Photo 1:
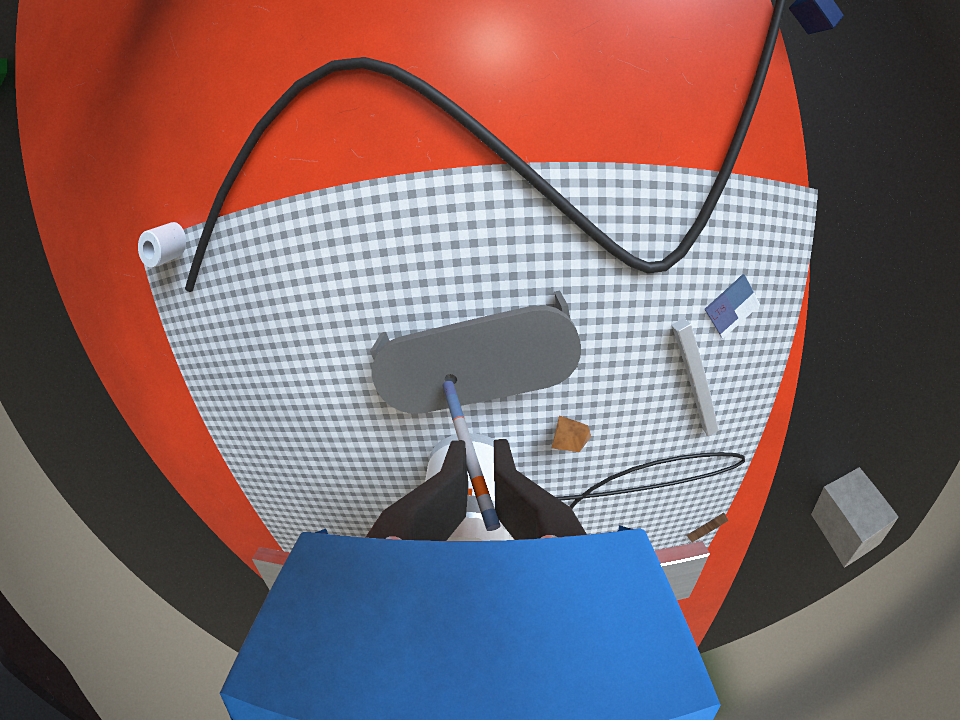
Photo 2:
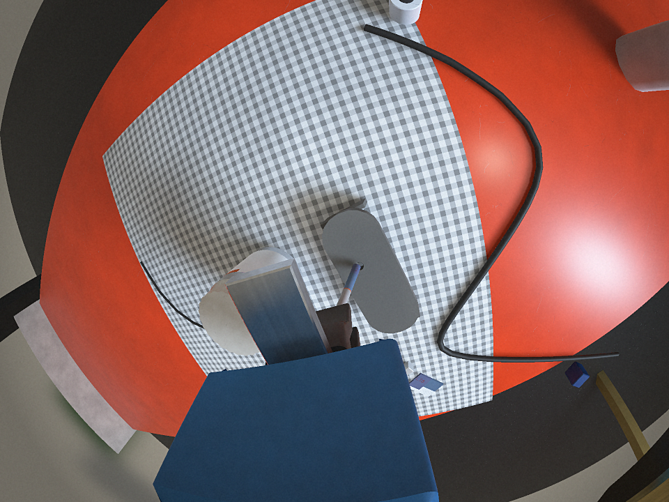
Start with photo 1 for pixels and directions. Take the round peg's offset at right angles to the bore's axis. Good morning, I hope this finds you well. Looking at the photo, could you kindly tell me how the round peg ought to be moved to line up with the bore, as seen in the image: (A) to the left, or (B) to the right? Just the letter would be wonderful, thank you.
B
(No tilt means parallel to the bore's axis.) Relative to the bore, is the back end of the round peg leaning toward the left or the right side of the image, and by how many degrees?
Toward the right side, 19 degrees
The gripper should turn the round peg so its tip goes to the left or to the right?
So the tip goes to the right.
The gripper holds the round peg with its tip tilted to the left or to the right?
The tip is tilted to the left.
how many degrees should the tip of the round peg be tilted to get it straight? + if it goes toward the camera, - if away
-11°
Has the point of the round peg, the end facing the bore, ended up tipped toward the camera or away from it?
Toward the camera
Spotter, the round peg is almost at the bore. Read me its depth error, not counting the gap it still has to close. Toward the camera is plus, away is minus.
-1.3 mm
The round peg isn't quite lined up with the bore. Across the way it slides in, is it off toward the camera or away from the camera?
away
